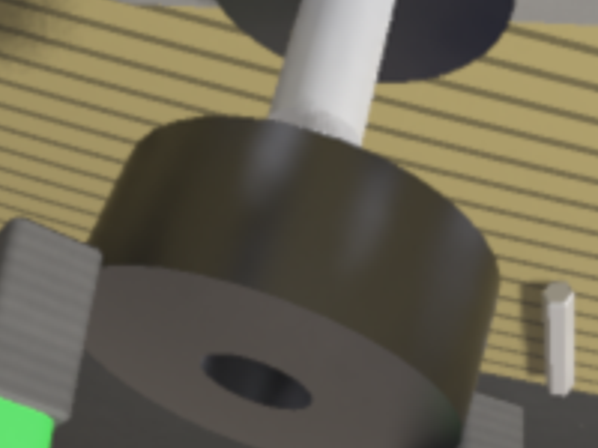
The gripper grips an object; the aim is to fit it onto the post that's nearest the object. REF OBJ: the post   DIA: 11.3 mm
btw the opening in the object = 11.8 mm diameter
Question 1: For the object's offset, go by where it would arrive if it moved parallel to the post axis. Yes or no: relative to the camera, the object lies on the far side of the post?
No

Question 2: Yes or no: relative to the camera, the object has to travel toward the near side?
No

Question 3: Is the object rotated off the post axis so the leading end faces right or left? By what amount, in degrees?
6° right

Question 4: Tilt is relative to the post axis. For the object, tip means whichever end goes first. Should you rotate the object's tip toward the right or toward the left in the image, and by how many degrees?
Toward the left, 6°
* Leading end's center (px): (308, 240)
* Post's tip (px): (312, 136)
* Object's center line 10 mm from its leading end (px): (278, 320)
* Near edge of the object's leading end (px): (336, 135)
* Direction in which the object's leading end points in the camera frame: [0.21, -0.71, 0.67]
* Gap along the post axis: 14.1 mm
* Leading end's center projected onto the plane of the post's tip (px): (333, 134)
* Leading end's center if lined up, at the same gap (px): (285, 241)
